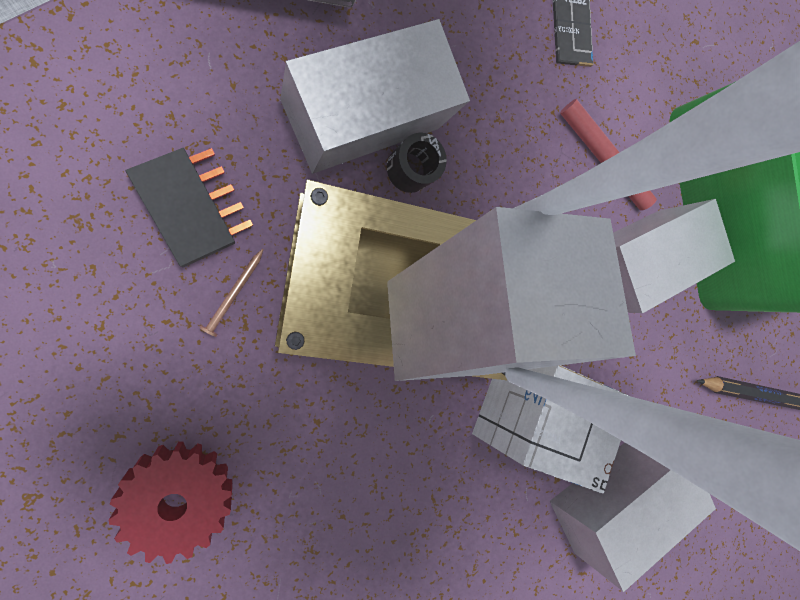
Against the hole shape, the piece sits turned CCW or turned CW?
CCW
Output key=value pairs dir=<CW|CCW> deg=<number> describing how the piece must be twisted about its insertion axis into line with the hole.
dir=CW deg=9
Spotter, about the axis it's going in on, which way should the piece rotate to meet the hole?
Clockwise
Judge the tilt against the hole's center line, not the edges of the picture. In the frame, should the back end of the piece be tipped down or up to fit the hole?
down
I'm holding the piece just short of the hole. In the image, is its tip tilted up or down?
Down
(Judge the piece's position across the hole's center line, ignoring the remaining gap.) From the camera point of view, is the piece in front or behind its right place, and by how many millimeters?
Behind, 7 mm
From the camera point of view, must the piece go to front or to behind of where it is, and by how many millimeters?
To front, 7 mm
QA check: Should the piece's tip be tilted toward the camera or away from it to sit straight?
The tip should be tilted 5° away from the camera.
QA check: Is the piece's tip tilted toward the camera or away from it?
The tip is tilted 5° toward the camera.
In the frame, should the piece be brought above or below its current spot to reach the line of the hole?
Above
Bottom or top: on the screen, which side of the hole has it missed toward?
bottom
